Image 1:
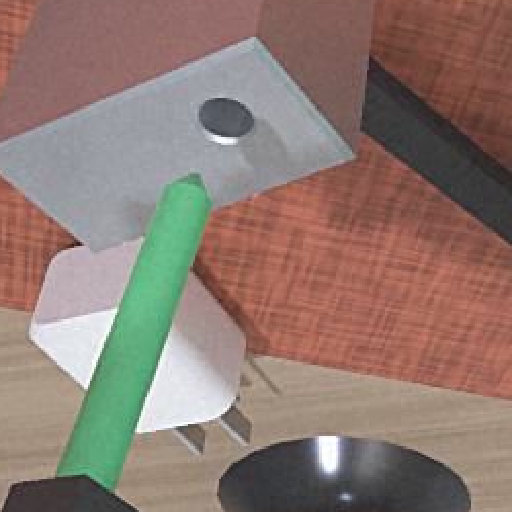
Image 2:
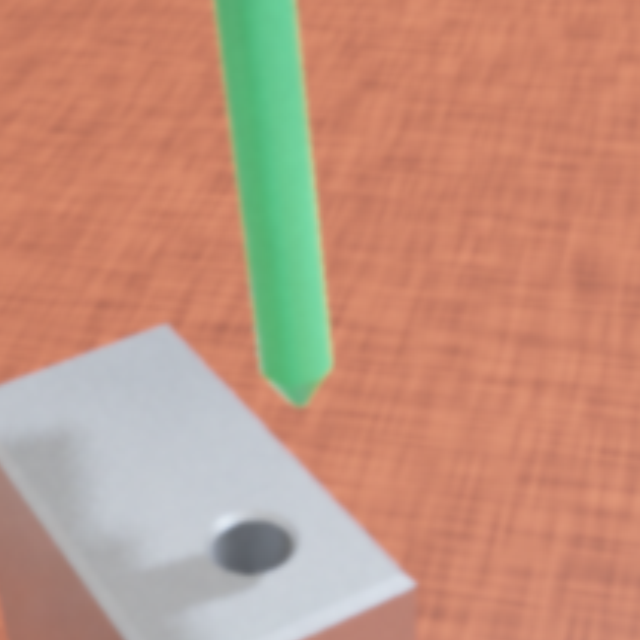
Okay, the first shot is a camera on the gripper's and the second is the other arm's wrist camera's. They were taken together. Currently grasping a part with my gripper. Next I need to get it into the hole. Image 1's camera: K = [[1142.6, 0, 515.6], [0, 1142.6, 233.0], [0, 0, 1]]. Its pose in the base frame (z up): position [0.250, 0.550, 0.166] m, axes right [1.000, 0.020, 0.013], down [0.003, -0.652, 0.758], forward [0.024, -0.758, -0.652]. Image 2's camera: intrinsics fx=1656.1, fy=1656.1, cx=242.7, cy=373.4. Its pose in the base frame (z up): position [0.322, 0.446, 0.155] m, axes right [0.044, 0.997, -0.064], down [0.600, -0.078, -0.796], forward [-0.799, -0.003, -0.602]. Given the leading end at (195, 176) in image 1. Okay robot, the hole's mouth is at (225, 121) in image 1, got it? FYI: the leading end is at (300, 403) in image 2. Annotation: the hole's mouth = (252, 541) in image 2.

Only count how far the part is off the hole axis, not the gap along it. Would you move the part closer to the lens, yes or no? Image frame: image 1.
No
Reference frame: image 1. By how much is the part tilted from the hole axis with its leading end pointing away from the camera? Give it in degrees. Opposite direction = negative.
-5
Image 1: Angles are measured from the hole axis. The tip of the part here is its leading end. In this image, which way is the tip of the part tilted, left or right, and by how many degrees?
Right, 5 degrees
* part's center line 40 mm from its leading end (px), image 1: (85, 482)
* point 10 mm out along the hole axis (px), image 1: (213, 177)
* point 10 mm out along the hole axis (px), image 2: (244, 454)
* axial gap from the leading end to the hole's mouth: 14.6 mm
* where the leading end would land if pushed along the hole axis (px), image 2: (307, 533)
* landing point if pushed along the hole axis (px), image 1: (214, 94)
